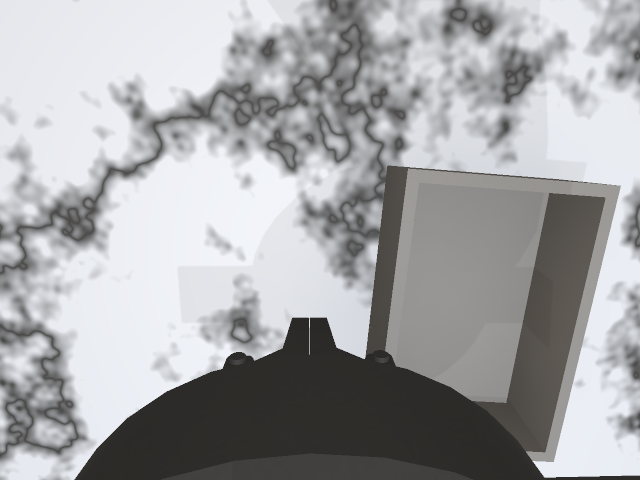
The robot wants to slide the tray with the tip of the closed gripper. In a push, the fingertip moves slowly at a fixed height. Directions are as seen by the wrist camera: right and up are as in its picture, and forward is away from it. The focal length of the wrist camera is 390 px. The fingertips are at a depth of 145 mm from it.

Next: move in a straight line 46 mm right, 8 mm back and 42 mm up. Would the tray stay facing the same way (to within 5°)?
No.
